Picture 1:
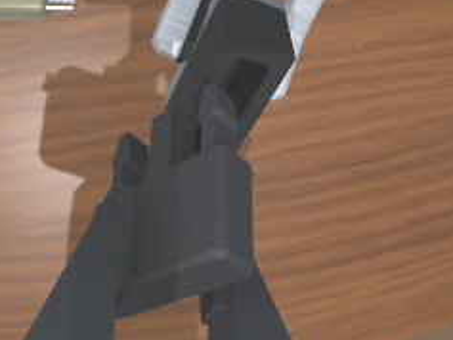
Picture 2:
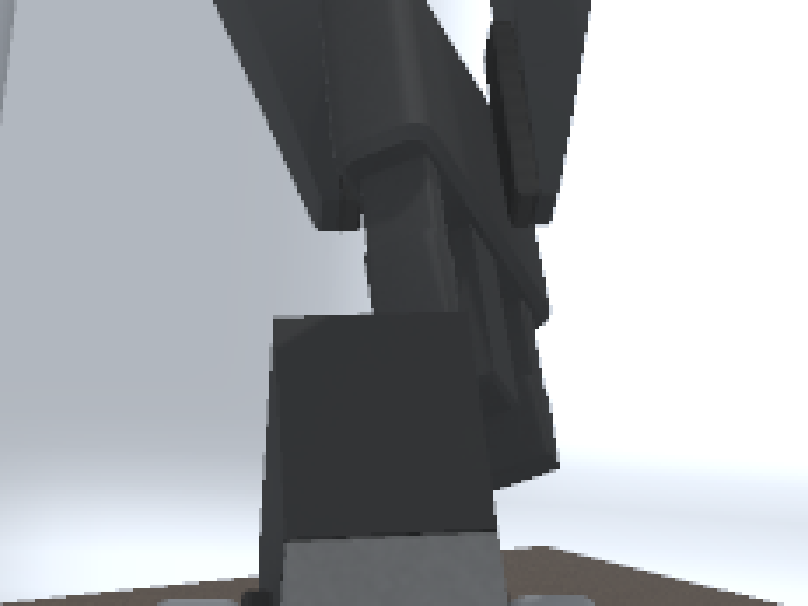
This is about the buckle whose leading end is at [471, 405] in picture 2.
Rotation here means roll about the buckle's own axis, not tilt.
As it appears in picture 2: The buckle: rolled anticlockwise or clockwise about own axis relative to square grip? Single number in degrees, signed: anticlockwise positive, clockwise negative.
+28

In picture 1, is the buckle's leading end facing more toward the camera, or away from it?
Away

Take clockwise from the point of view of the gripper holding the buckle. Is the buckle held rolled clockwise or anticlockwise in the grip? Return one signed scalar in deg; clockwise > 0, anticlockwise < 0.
+28

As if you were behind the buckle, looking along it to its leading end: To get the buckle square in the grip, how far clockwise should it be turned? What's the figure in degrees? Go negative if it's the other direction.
-28
